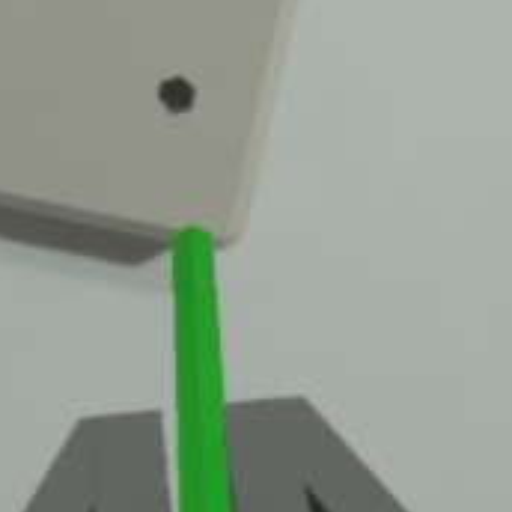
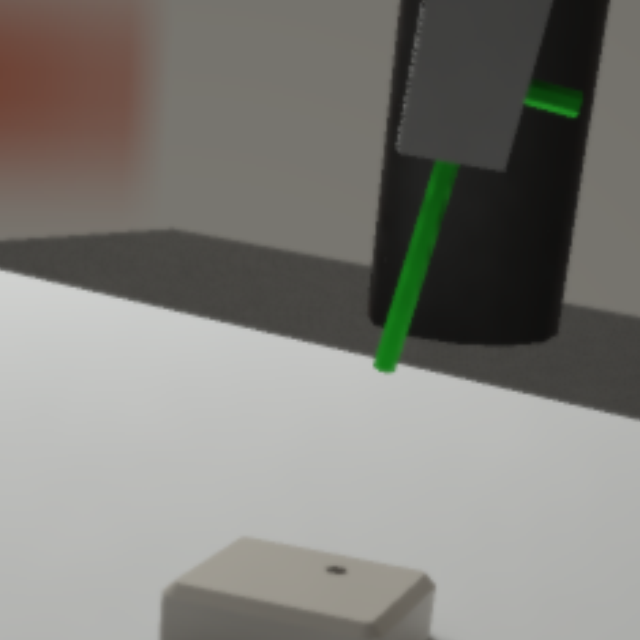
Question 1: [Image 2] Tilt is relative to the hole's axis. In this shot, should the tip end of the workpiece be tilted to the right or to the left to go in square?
It should be tilted to the right.

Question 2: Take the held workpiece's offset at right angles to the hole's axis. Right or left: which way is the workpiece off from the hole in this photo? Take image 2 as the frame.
It's off to the right.

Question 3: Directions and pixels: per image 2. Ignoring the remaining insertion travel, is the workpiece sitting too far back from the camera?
No.

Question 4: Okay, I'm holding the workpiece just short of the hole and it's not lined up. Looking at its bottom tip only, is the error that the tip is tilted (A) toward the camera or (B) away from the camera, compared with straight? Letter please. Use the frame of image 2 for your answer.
B

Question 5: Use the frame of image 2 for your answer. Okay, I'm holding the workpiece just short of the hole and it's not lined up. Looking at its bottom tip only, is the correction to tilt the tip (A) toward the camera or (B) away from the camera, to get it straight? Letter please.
A

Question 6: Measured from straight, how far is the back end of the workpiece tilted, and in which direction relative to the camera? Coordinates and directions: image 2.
4°, toward the camera
